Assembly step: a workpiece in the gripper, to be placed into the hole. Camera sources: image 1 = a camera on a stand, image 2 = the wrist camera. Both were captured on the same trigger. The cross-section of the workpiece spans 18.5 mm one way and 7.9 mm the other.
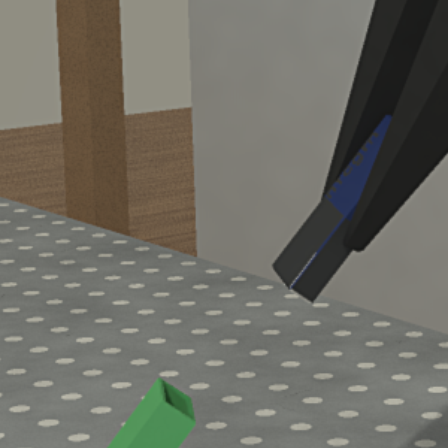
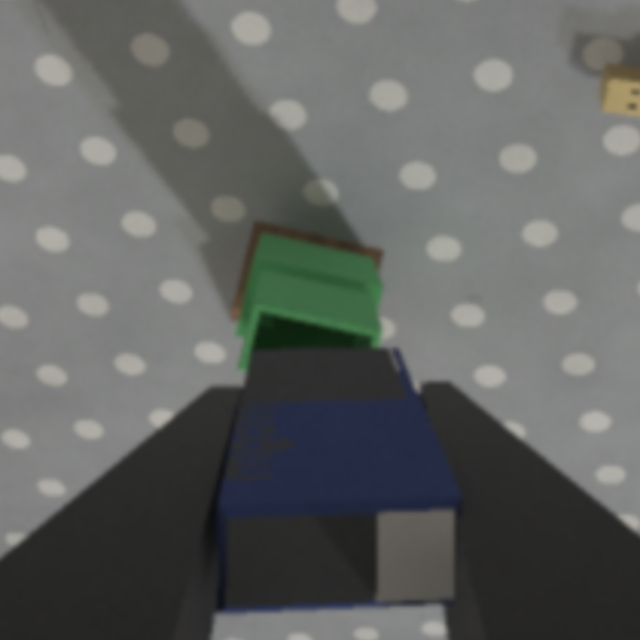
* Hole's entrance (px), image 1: (177, 399)
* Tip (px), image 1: (290, 285)
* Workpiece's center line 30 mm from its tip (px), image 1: (355, 200)
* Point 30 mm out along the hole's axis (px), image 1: (240, 313)
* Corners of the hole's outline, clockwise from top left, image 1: (163, 380), (188, 397), (192, 418), (165, 401)
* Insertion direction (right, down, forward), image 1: [-0.59, 0.80, 0.05]
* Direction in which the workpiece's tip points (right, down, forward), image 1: [-0.61, 0.79, 0.05]
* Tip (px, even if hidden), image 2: (324, 379)
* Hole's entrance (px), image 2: (310, 350)
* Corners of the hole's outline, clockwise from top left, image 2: (259, 310), (373, 336), (361, 389), (246, 363)
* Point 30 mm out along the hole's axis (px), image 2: (311, 401)
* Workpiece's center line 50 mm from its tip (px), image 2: (339, 534)
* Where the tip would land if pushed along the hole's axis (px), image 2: (319, 309)
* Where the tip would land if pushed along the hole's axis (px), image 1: (197, 412)
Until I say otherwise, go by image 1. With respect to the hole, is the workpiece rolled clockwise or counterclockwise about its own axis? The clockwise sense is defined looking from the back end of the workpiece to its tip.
Counterclockwise
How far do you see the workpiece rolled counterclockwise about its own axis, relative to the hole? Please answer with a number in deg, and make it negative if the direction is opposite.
13.4
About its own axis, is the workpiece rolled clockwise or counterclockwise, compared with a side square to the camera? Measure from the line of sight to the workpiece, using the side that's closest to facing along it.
Counterclockwise
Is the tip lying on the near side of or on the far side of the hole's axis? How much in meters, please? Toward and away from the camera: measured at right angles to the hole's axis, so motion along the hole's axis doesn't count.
Far side, 0.0016 m
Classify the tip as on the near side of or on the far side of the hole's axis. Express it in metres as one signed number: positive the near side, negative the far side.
-0.0016
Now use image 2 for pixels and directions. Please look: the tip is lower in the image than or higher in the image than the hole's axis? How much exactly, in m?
Higher, 0.0066 m
